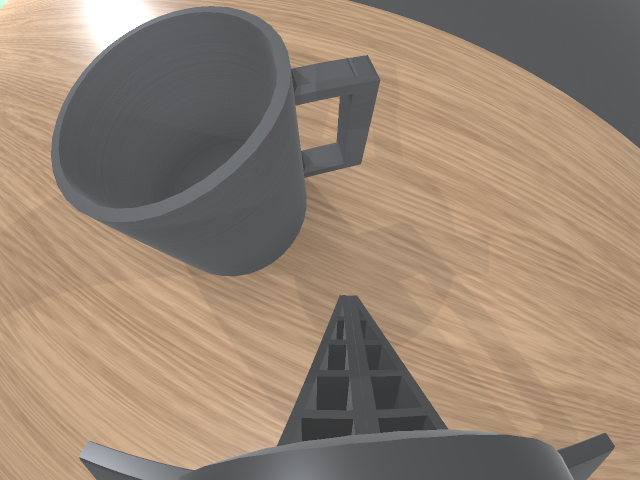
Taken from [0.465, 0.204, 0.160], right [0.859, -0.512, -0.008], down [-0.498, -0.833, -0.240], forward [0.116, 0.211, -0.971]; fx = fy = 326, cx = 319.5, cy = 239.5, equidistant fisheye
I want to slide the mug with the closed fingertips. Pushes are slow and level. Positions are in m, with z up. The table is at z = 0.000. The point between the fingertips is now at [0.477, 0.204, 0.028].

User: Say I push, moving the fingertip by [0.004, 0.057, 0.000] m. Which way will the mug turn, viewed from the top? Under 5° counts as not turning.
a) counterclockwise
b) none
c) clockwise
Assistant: a

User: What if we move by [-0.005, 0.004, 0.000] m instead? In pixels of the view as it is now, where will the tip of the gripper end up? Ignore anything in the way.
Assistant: [332, 299]

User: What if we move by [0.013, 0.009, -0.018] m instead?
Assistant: [359, 273]

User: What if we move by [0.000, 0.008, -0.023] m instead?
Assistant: [335, 290]

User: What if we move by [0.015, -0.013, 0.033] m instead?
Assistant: [417, 307]

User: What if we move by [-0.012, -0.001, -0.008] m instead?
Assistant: [324, 320]

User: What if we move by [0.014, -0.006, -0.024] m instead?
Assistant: [375, 302]
